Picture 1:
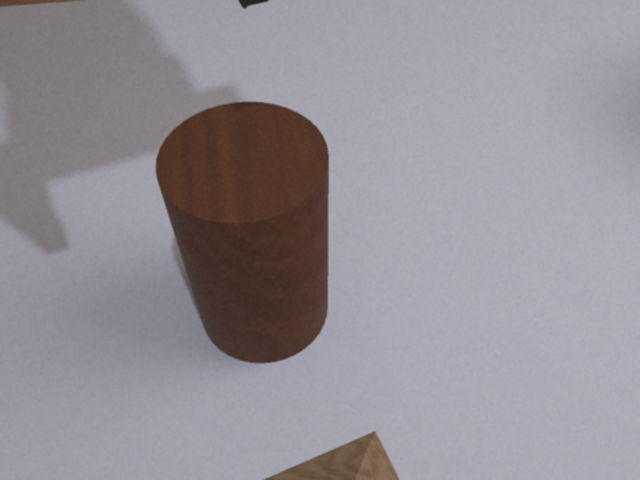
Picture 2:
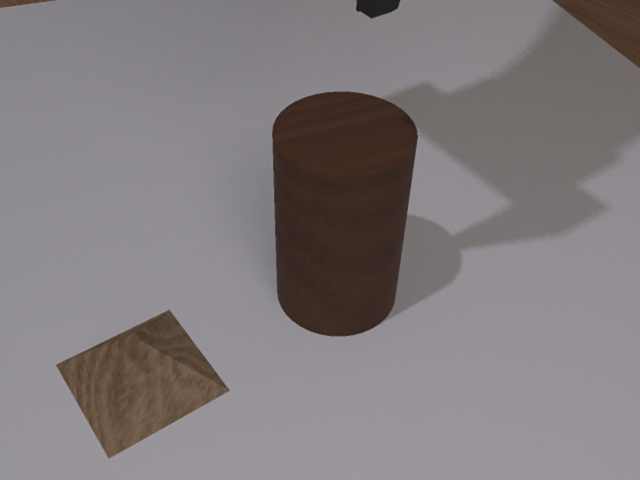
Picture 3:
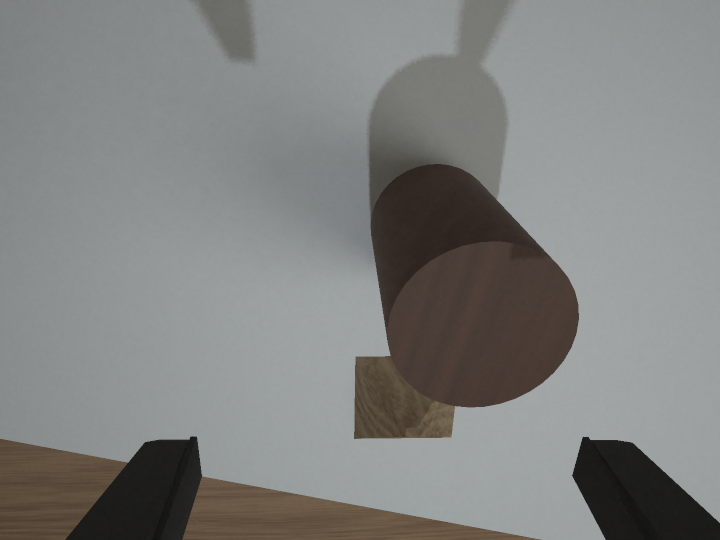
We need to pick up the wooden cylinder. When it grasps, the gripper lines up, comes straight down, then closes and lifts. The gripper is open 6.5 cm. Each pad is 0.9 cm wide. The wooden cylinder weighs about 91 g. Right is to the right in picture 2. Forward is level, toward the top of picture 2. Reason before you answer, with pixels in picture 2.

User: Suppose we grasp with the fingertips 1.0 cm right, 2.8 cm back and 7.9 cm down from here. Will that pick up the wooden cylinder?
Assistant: Open fingertips: (281, 165) and (384, 264)
Their height above the table: 4.7 cm
Way in: clear.
The fingers overlap it by 3.3 cm from their tips.
Width at the pads: 4.8 cm
Once gripped, the pads press on it about 5° from head-on.
Weight: about 91 g
Center of mass: (340, 218), 0.6 cm horizontally from the middle of where it's gripped
The pads can hold that.
Answer: Yes
